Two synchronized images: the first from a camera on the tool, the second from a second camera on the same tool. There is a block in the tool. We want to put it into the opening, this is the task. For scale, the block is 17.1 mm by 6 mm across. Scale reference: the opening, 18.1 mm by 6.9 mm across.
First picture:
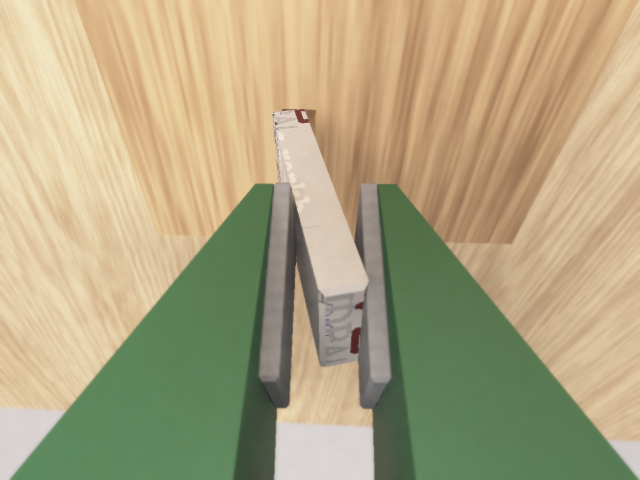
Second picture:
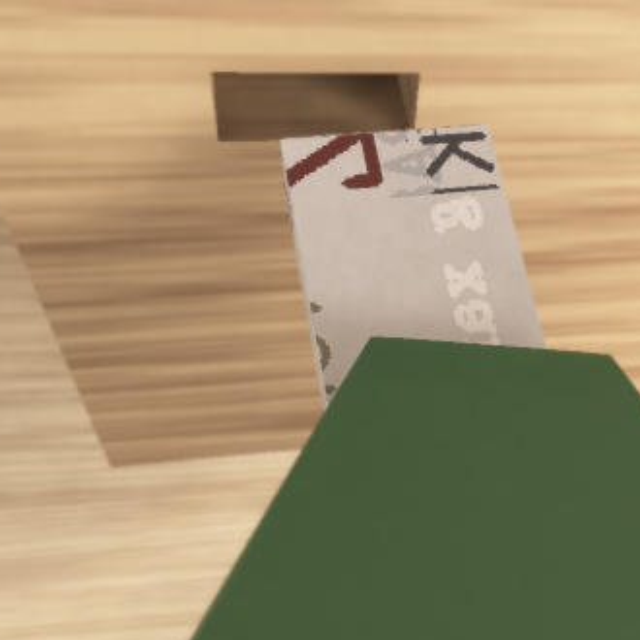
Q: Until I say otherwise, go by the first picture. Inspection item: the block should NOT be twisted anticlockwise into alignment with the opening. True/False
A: True
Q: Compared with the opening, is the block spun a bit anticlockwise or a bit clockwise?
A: anticlockwise
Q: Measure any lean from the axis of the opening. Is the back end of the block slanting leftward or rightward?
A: It slants rightward.
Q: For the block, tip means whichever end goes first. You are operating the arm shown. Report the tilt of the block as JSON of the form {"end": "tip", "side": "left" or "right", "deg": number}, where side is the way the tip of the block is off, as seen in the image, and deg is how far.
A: {"end": "tip", "side": "left", "deg": 12}
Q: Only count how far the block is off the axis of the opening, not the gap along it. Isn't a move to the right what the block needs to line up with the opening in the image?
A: Yes
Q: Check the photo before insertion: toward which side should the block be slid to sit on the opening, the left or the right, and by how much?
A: The right, 1.8 mm
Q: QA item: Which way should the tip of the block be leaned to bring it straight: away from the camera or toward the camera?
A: The tip should be leaned 4° toward the camera.
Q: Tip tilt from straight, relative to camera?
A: 4° away from the camera.
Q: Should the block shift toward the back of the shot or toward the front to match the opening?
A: Toward the back
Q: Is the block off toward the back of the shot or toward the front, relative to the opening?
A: Toward the front
